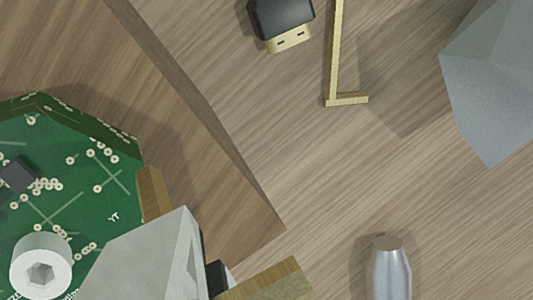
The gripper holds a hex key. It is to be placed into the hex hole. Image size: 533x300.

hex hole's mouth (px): (40, 275)
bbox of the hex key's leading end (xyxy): [135, 164, 160, 189]
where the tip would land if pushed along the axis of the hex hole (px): (145, 163)
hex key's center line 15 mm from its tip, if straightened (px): (156, 212)

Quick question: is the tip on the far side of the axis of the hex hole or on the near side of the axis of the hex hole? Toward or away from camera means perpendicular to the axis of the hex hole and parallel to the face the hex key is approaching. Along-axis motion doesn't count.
near side

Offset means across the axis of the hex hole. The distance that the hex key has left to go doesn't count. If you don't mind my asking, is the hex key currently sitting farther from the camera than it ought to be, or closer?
closer

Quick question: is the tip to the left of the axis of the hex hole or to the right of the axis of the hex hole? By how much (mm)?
right, 24 mm

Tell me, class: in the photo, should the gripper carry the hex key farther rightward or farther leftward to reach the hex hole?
It should carry it farther leftward.

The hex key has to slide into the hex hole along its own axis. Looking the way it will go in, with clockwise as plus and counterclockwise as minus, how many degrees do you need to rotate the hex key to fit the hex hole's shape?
-7°

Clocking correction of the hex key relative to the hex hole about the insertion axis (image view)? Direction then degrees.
CCW 7 deg
